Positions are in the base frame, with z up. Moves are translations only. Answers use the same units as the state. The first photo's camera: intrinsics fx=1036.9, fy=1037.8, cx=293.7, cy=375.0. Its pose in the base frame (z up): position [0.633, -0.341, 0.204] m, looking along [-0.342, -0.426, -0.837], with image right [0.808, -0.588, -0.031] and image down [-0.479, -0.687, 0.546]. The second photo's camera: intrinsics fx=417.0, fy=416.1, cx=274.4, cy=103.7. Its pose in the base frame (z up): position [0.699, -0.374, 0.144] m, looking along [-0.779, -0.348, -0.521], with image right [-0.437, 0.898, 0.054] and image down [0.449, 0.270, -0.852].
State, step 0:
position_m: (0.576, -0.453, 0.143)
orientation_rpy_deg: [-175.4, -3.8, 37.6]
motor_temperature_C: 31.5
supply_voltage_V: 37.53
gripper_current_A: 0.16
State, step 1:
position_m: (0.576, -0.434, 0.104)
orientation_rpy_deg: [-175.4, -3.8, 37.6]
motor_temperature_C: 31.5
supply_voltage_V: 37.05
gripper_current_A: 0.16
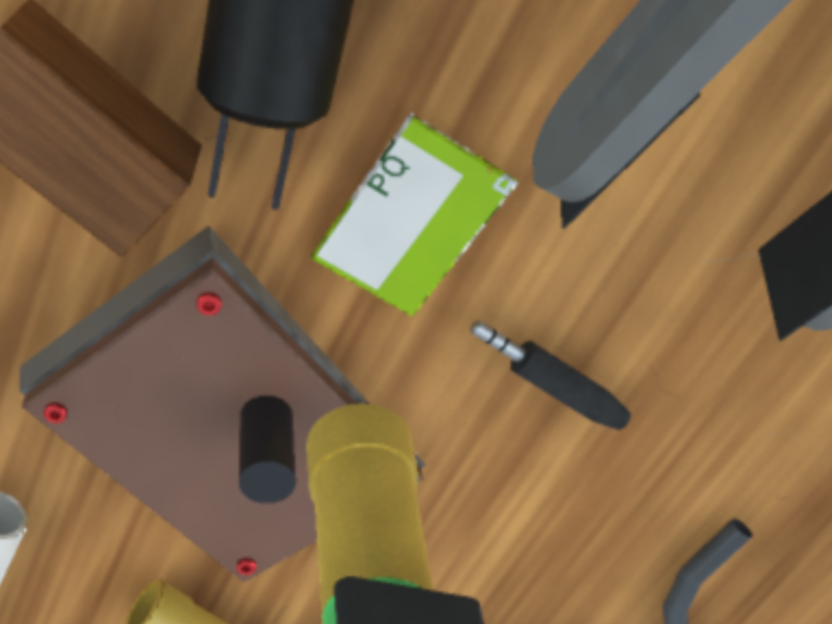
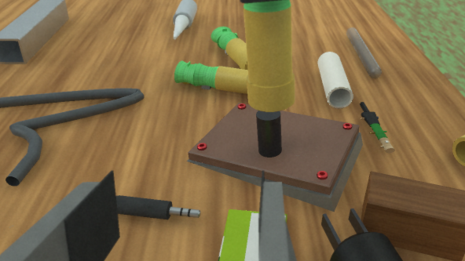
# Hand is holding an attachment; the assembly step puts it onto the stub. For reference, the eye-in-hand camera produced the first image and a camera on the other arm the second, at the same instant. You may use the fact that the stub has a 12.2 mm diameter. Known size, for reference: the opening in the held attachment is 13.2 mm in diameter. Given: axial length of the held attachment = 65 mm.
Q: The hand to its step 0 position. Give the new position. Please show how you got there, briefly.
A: Now at (0.576, -0.434, 0.104)
Move by (0.000, -0.019, 0.039)
x: 0.576 + 0.000 = 0.576
y: -0.434 - 0.019 = -0.453
z: 0.104 + 0.039 = 0.143
Answer: (0.576, -0.453, 0.143)
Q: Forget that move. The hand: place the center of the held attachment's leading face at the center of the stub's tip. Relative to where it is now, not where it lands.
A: (-0.034, -0.017, -0.031)
